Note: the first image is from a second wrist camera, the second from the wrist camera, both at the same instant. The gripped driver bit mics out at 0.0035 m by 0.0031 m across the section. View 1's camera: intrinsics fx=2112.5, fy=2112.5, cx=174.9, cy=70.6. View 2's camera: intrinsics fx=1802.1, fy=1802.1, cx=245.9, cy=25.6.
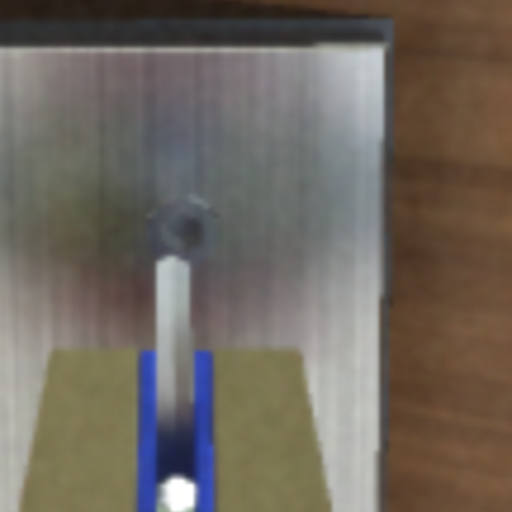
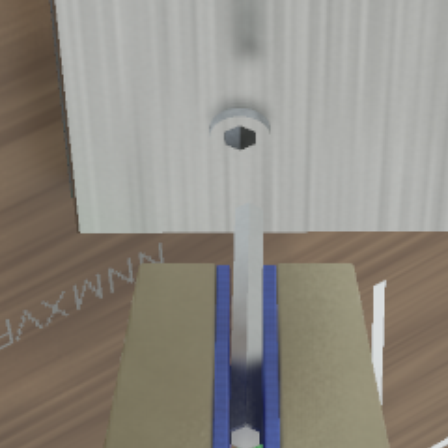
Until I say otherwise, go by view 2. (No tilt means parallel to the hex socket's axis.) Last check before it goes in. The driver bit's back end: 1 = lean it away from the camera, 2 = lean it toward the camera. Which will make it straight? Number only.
1

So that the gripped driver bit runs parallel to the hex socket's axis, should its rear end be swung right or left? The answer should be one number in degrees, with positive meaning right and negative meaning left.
+1
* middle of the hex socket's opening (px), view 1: [182, 233]
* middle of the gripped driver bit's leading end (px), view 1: [172, 270]
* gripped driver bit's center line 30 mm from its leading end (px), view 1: [175, 459]
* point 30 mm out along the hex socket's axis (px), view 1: [183, 340]
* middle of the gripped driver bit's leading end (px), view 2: [249, 213]
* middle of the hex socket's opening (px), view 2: [240, 138]
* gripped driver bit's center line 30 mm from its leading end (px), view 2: [246, 403]
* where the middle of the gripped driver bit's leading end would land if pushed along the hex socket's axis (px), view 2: [248, 137]
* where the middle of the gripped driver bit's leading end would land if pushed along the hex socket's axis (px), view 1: [172, 233]
